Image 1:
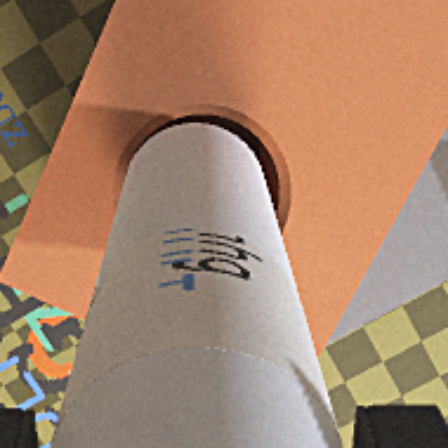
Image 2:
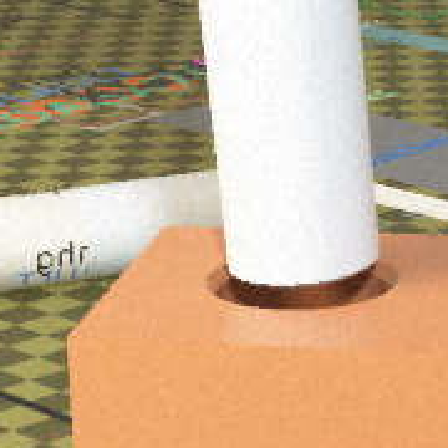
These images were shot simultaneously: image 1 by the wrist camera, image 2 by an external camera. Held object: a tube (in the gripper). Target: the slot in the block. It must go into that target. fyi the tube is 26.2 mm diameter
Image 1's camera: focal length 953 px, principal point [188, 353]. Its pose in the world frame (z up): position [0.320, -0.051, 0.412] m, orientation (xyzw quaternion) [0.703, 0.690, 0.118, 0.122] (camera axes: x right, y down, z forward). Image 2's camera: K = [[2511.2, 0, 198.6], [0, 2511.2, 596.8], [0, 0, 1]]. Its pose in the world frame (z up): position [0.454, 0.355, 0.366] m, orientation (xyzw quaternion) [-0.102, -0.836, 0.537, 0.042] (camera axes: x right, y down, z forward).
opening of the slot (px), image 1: [201, 196]
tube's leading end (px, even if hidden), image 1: [194, 193]
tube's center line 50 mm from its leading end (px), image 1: [195, 283]
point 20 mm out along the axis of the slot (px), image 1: [203, 217]
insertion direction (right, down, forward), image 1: [0.00, -0.33, 0.94]
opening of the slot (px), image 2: [301, 279]
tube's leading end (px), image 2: [304, 264]
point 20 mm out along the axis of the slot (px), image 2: [299, 165]
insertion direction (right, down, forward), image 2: [0.04, 0.91, 0.42]
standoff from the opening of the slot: 2.1 mm
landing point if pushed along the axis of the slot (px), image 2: [304, 276]
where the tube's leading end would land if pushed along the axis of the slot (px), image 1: [194, 191]

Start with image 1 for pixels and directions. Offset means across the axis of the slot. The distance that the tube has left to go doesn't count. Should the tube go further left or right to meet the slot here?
right

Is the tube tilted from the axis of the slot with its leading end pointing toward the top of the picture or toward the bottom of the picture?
up

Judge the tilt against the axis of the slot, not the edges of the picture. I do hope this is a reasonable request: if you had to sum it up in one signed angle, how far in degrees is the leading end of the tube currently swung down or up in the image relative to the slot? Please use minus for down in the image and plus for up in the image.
+4°

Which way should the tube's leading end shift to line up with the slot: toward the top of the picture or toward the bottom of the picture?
down

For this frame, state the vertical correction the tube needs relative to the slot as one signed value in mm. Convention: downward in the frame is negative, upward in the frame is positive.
-0.9 mm

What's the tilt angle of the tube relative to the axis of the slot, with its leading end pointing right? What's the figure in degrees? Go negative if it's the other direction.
0
